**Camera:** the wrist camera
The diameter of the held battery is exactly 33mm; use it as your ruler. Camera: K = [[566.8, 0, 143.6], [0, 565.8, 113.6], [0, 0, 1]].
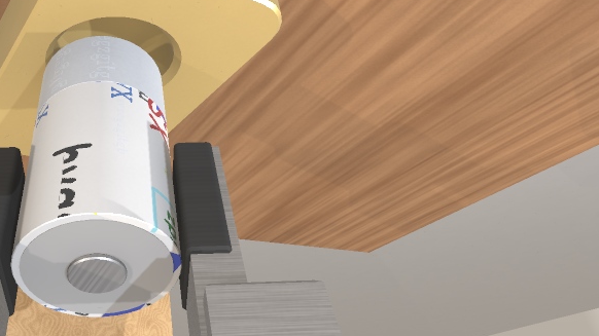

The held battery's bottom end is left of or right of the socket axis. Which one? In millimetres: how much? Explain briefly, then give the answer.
Tip at (102, 86), socket at (114, 63)
Gap along the axis ≈ 6.4 mm
Pushed straight in, it lands at (102, 68)
Its miss has a component of 11.8 px left
Scale that way ≈ 3.55 px/mm
Offset = 11.8 / 3.55 = 3.3 mm
So: 3.3 mm left
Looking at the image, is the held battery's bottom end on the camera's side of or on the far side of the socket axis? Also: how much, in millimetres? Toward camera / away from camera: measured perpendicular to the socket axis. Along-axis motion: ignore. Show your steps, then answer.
Tip at (102, 86), socket at (114, 63)
Gap along the axis ≈ 6.4 mm
Pushed straight in, it lands at (102, 68)
Its miss has a component of 5.0 px away from the camera
Scale that way ≈ 2.17 px/mm
Offset = 5.0 / 2.17 = 2.3 mm
So: 2.3 mm to the far side
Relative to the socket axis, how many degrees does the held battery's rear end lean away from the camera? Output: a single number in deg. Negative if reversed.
-19
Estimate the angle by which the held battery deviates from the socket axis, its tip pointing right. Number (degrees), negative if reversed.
1
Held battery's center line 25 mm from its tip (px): (100, 146)
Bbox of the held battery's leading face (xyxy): [42, 35, 161, 131]
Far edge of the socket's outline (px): (114, 97)
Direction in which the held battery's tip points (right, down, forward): [-0.04, -0.62, 0.78]
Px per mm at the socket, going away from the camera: 2.2
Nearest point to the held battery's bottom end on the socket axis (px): (114, 81)
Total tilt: 19°
